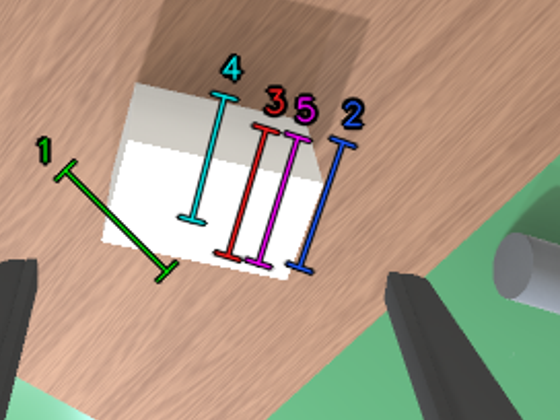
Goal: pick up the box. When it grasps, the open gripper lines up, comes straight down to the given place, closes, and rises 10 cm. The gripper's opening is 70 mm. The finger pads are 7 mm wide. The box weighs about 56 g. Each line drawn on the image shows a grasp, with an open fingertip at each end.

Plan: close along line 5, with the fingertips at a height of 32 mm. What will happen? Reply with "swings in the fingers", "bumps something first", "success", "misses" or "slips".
success
